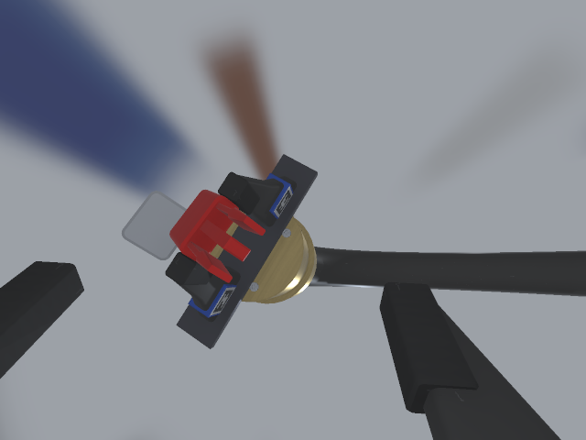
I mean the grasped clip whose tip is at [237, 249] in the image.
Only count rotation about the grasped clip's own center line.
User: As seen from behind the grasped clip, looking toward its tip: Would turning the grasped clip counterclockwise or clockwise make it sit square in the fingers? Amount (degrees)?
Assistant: Clockwise, 4.3 degrees

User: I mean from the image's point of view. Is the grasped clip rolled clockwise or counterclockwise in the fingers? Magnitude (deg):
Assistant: Clockwise, 4.3 degrees

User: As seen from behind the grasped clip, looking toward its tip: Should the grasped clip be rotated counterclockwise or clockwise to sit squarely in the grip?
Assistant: Clockwise

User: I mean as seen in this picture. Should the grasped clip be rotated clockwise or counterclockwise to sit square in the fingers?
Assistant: Counterclockwise
